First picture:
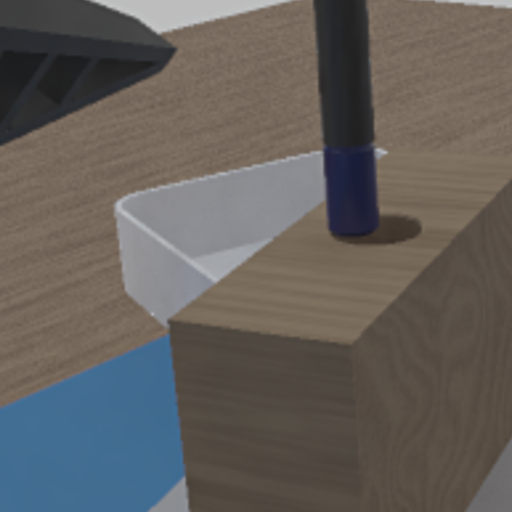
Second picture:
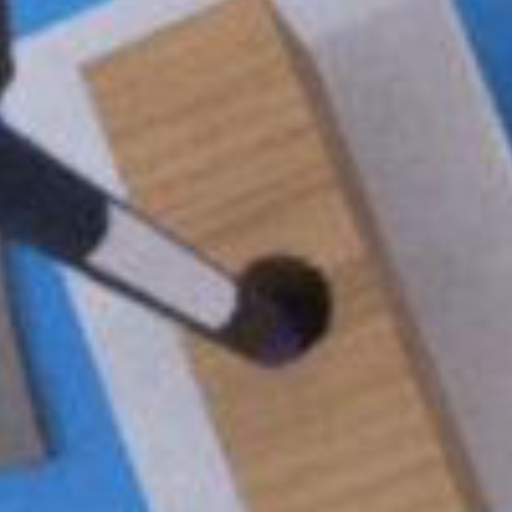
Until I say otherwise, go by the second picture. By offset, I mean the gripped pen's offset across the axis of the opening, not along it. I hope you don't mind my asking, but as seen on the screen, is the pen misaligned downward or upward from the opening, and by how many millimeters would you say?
Downward, 4.4 mm

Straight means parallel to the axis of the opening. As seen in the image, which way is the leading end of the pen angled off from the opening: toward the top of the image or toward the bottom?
bottom

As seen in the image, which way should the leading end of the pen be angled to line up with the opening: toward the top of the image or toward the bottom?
top

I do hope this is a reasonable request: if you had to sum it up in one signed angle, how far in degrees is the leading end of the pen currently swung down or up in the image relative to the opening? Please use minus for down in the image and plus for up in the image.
-2°

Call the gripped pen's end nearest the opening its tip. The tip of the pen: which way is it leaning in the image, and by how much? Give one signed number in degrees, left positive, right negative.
-2°

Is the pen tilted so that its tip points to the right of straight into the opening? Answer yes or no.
yes

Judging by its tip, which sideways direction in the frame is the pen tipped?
Right
